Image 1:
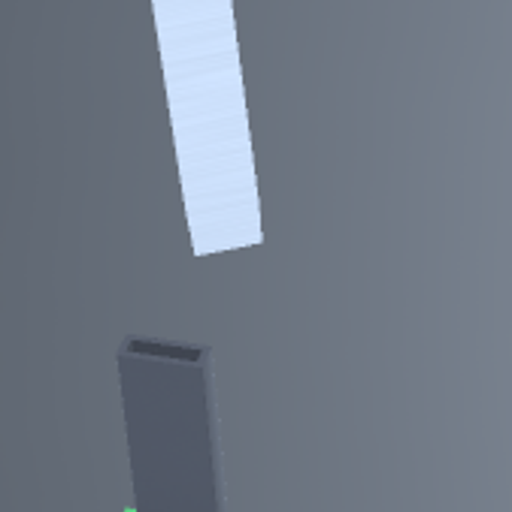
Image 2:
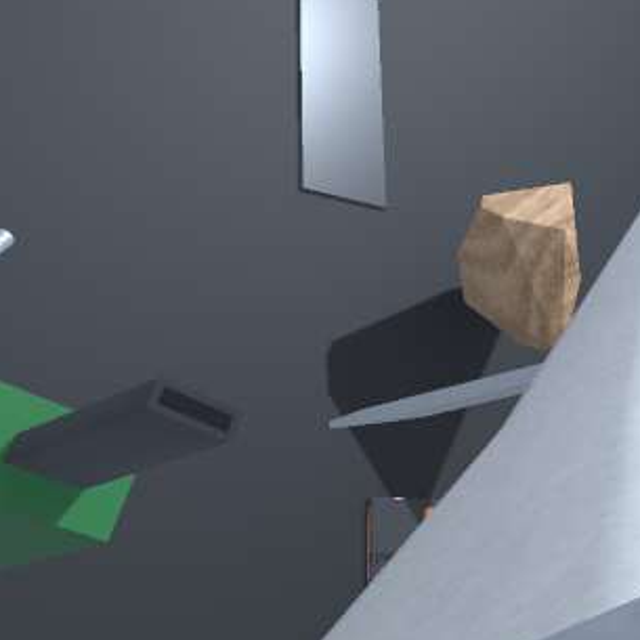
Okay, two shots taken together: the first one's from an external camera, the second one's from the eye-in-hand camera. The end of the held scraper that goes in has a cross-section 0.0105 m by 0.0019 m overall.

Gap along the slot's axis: 22.9 mm
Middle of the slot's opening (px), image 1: [163, 350]
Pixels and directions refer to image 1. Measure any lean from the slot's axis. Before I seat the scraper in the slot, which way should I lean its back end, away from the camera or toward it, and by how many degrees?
Away from the camera, by 3 degrees.
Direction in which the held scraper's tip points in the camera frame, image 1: [0.12, 0.62, 0.77]
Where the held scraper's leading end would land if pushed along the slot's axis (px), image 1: [239, 369]
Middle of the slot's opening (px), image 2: [196, 410]
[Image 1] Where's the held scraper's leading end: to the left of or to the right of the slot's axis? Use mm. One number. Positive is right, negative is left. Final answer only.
11.0
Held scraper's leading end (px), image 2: [360, 421]
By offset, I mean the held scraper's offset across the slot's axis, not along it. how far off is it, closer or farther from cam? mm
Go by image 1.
closer, 6.2 mm
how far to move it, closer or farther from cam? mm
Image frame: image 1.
farther, 6.2 mm
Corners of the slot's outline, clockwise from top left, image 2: [164, 386], [233, 416], [227, 433], [157, 403]
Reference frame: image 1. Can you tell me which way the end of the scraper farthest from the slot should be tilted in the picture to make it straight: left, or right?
Right
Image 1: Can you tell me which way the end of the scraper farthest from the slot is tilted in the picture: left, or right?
Left
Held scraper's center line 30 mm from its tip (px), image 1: [203, 81]
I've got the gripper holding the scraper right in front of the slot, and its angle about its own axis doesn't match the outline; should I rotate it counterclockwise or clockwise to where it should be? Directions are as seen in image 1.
Rotate it 27° clockwise.
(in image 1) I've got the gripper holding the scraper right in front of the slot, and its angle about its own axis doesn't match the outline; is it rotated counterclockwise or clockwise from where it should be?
It's rotated 27° counterclockwise from where it should be.
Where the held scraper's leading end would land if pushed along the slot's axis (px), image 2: [266, 450]
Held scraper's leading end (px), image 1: [228, 247]
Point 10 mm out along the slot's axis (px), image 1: [158, 298]
